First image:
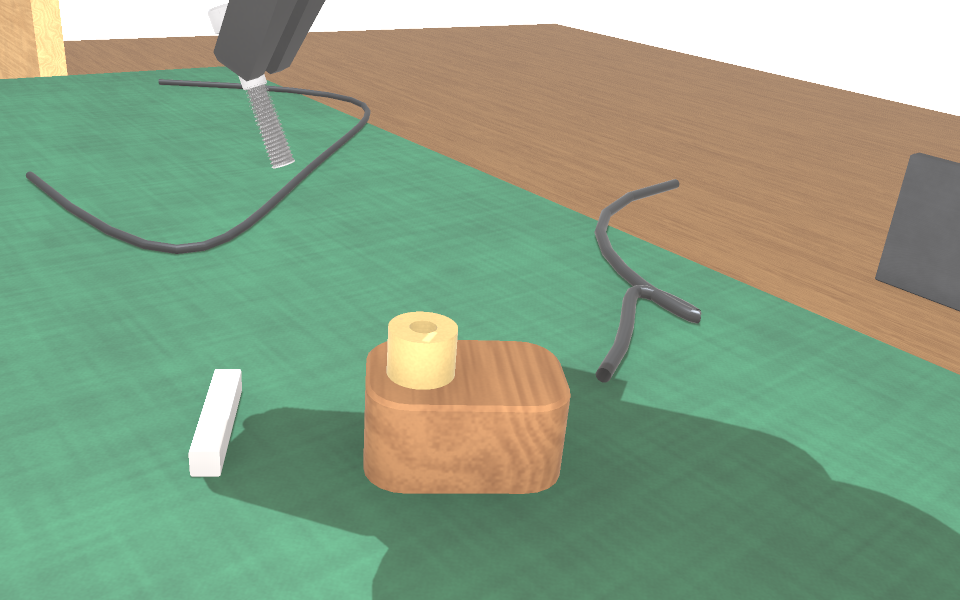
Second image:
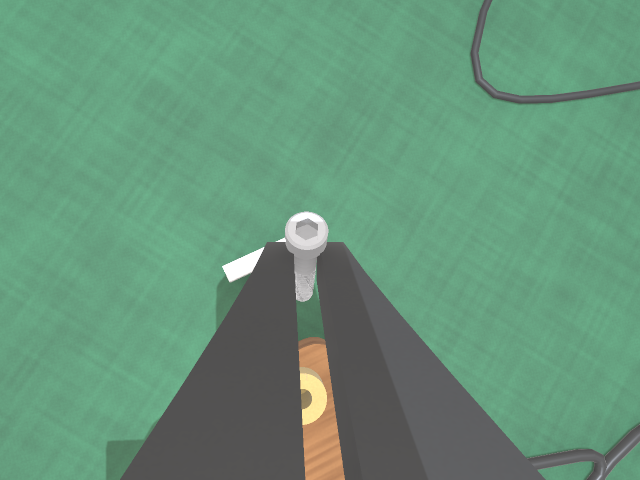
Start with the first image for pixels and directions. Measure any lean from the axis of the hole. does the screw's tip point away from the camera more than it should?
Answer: no

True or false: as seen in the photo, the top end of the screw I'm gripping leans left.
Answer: True

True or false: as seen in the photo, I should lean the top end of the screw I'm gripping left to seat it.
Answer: False

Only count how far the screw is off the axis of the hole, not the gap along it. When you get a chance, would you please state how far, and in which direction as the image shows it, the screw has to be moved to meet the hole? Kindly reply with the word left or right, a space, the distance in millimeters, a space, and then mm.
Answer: right 35 mm

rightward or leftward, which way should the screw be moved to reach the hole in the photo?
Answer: rightward

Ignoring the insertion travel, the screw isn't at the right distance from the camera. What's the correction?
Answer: Bring it closer to the camera.

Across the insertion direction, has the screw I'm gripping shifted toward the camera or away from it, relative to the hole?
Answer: It has shifted away from the camera.
